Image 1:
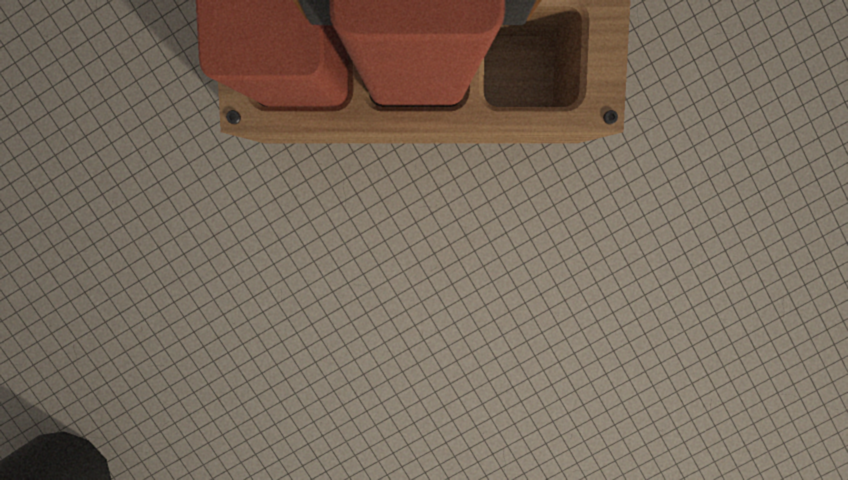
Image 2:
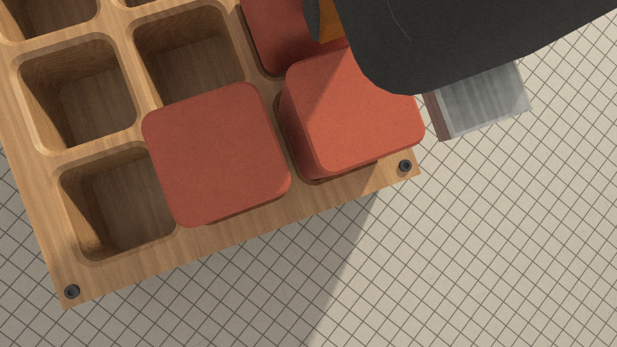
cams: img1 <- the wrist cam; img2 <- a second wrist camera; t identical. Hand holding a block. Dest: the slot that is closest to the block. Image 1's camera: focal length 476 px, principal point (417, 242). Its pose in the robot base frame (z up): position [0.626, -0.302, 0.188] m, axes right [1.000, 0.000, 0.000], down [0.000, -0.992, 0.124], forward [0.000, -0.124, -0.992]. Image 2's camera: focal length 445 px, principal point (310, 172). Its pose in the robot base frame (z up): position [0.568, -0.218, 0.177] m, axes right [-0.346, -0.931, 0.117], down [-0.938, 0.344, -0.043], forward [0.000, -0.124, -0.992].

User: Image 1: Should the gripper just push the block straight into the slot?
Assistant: Yes. It's lined up and straight, so slide it straight in.
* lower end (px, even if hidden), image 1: (417, 55)
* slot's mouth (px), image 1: (416, 55)
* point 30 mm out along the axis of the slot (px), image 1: (415, 30)
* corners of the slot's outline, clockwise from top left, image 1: (366, 4), (465, 4), (464, 106), (367, 106)
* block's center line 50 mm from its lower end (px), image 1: (417, 7)
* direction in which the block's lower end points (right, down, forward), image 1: [0.00, -0.12, 0.99]
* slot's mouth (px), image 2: (294, 23)
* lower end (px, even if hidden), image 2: (293, 21)
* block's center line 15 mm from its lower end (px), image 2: (297, 6)
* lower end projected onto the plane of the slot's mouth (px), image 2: (293, 22)
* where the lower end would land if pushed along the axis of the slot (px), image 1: (417, 55)
